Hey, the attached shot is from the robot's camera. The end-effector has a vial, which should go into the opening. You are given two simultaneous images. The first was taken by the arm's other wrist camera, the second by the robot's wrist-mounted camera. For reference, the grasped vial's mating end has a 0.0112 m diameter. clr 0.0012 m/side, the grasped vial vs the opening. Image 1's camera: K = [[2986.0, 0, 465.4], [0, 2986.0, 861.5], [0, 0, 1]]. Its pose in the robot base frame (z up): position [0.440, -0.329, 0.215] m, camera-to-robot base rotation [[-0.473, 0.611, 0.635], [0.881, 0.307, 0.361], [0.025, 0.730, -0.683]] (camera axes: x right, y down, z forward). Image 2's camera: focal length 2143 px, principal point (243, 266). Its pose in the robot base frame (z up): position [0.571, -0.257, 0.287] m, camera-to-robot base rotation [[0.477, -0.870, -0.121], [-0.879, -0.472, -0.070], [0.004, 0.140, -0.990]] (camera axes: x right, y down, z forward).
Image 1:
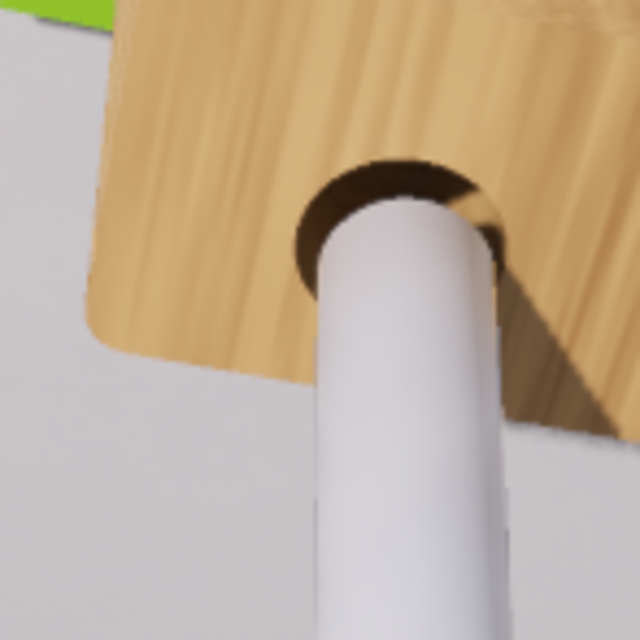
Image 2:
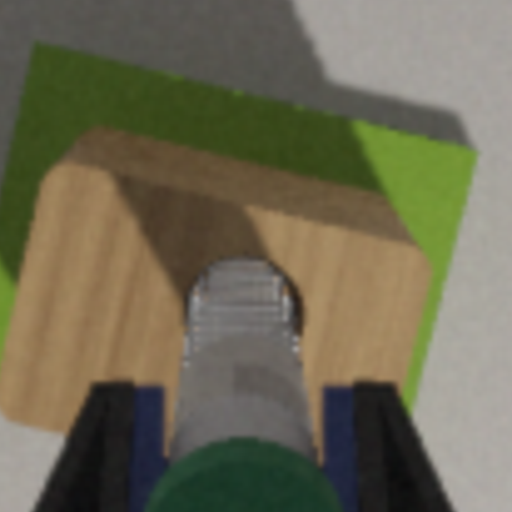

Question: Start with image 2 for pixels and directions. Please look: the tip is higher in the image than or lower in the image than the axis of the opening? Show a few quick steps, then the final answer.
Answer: Tip at (240, 306), opening at (243, 316)
Gap along the axis ≈ 0.2 mm
Pushed straight in, it lands at (240, 306)
Its miss has a component of 10.1 px up in the image
Scale that way ≈ 9.16 px/mm
Offset = 10.1 / 9.16 = 1.1 mm
So: Higher
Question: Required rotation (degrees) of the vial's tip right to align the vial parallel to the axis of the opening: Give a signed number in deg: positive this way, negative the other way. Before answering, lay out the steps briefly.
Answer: Tip at (240, 306)
50 mm back along its center line: (242, 398)
If it were straight, that would be at (242, 400)
The difference has a component of 0.2 px left
At about 11.69 px/mm, that's 0.2 / 11.69 = 0.0 mm
Its back end leans asin(0.0 / 50) = 0° that way
So: 0
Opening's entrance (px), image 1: (400, 249)
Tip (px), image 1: (405, 265)
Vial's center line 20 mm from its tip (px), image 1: (410, 467)
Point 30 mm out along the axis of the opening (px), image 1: (406, 563)
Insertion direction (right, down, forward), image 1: [-0.03, -0.73, 0.68]
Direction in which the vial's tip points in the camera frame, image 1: [-0.03, -0.73, 0.68]
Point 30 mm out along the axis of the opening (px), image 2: (244, 368)
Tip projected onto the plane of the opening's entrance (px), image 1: (405, 264)
